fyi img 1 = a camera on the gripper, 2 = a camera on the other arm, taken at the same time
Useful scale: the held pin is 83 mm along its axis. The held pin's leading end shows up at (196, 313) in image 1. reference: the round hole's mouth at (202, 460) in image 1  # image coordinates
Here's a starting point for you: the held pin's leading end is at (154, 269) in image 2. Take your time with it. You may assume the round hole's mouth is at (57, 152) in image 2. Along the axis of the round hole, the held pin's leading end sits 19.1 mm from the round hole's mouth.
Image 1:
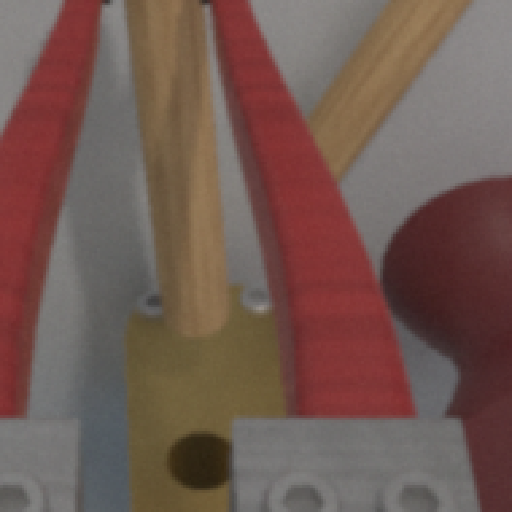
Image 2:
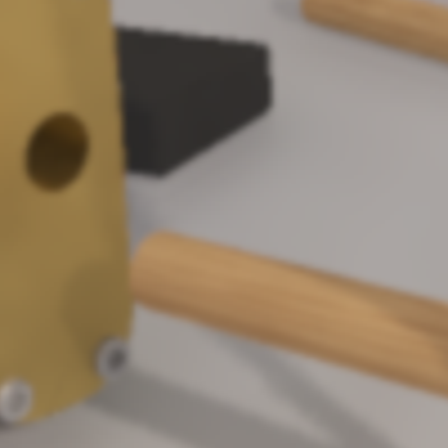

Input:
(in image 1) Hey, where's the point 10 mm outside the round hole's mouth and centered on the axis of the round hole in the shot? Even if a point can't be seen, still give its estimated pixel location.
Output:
(201, 414)
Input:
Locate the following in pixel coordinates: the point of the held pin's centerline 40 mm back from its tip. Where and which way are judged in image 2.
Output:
(395, 336)
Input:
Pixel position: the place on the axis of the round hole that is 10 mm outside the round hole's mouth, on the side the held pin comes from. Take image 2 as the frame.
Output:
(104, 170)
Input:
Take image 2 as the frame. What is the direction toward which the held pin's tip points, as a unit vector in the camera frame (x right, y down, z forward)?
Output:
[-0.60, -0.28, 0.75]
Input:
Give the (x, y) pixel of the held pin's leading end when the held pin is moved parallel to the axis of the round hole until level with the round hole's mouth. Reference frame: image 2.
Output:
(62, 231)
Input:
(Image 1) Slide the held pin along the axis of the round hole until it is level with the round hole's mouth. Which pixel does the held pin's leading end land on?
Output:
(198, 402)
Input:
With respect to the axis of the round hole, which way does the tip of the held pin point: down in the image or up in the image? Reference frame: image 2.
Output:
down
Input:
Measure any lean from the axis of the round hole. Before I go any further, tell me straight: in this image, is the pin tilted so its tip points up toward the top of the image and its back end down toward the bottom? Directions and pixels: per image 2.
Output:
No
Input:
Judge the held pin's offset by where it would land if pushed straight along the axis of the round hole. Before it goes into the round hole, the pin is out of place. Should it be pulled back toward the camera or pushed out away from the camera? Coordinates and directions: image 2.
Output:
Pulled back
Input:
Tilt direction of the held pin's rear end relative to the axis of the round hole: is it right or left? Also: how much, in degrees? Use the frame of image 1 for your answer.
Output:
left, 3°
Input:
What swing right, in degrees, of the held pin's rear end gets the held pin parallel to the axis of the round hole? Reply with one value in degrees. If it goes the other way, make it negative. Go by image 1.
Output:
+3
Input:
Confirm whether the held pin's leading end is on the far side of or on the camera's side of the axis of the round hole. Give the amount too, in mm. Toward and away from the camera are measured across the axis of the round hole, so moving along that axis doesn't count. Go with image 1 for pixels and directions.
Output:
far side, 11.1 mm
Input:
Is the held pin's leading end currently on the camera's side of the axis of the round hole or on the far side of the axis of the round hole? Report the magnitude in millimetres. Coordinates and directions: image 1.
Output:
far side, 11.1 mm
